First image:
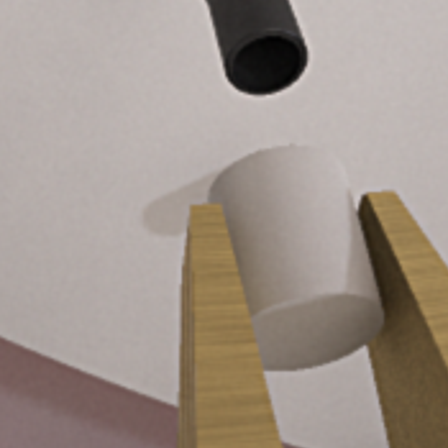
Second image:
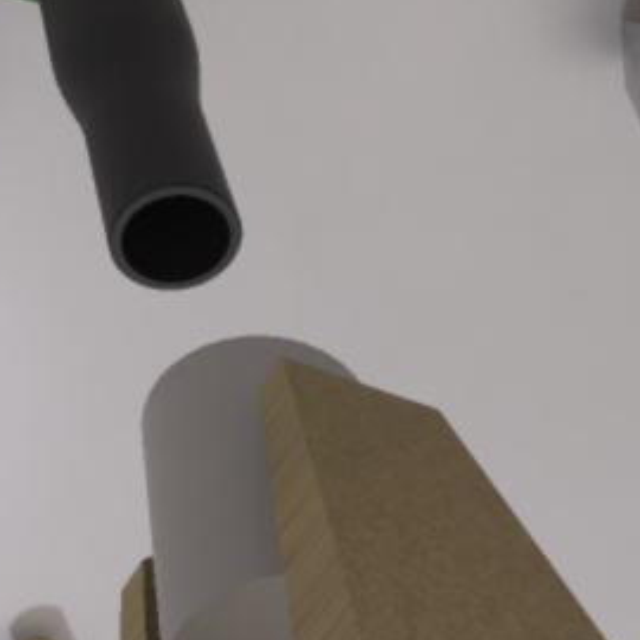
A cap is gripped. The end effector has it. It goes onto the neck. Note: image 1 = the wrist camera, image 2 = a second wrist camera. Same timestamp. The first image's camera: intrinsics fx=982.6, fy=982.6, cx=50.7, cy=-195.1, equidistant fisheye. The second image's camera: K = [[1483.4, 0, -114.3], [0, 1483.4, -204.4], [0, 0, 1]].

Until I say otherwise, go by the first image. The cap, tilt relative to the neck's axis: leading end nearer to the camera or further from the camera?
nearer

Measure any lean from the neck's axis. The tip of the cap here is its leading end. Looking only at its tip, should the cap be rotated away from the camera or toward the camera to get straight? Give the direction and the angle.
Away from the camera, 6°

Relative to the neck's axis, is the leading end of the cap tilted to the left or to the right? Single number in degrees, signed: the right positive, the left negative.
2

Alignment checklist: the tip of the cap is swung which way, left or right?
right

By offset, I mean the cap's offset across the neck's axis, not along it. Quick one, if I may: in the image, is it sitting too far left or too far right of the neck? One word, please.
left
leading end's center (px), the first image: (277, 189)
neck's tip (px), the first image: (267, 63)
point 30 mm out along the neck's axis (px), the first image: (307, 197)
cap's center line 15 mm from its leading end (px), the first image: (295, 278)
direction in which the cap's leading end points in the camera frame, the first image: [0.00, -0.49, 0.87]
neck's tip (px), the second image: (175, 239)
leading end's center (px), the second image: (256, 426)
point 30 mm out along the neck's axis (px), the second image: (243, 479)
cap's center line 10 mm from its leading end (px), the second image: (274, 521)
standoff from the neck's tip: 27.8 mm
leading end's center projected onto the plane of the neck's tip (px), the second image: (191, 211)
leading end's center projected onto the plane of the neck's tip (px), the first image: (243, 66)

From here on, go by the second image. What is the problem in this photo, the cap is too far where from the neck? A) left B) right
B

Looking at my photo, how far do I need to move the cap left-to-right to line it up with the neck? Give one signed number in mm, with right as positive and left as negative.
-2.3 mm

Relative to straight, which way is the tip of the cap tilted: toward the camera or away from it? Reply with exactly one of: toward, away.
away

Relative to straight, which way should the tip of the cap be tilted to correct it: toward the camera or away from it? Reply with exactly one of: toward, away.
toward
